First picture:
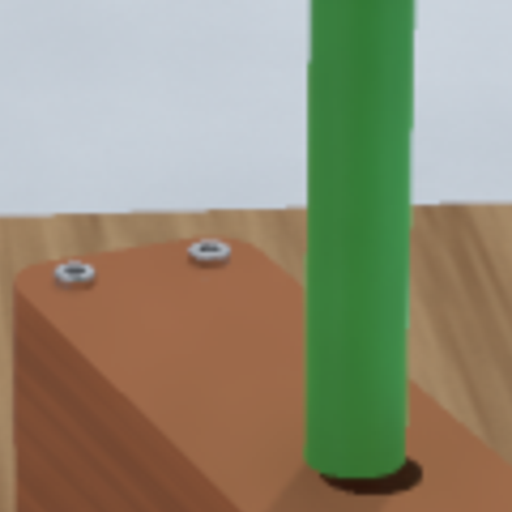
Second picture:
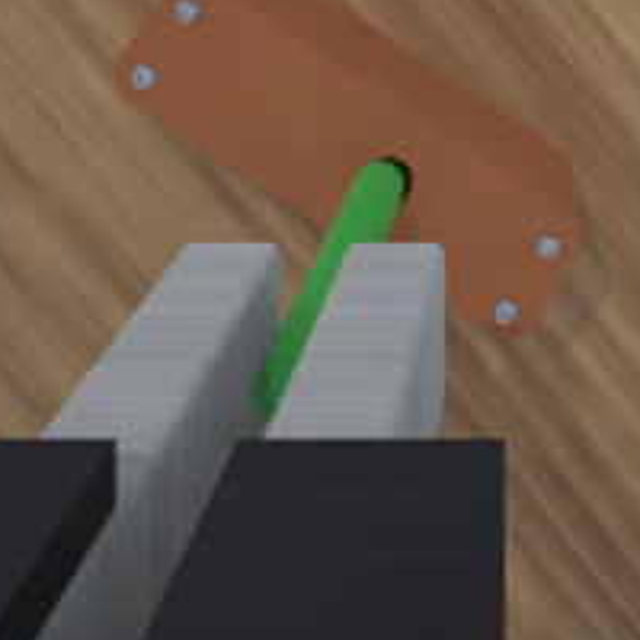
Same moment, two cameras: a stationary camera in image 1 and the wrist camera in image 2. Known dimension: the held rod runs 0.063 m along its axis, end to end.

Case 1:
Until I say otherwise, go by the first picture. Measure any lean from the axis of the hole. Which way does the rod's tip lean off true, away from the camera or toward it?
Toward

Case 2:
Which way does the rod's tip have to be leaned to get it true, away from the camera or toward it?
Away

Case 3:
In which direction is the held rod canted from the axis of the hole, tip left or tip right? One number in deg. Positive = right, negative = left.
1

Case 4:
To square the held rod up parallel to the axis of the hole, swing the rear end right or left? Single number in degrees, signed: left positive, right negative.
-1

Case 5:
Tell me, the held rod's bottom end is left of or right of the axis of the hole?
left

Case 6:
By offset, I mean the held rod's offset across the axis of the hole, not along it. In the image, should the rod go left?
No

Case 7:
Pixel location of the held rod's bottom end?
x=354, y=457

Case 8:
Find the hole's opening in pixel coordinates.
x=370, y=472

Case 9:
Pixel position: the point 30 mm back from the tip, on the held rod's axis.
x=360, y=119

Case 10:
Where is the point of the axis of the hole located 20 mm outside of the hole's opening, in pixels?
x=379, y=253

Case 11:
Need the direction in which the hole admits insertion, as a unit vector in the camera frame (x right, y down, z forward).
[0.00, 0.91, 0.42]

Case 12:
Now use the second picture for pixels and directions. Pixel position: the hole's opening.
x=388, y=181

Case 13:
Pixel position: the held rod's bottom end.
x=379, y=185

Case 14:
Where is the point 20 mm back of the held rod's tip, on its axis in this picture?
x=357, y=234

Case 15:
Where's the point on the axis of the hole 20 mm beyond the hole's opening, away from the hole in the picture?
x=372, y=233

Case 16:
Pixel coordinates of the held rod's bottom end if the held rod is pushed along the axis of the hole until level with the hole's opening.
x=379, y=182

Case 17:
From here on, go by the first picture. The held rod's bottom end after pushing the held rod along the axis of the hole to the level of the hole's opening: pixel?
x=354, y=468

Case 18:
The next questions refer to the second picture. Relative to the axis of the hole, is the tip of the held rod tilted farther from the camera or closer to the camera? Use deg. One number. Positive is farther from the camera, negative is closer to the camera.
1
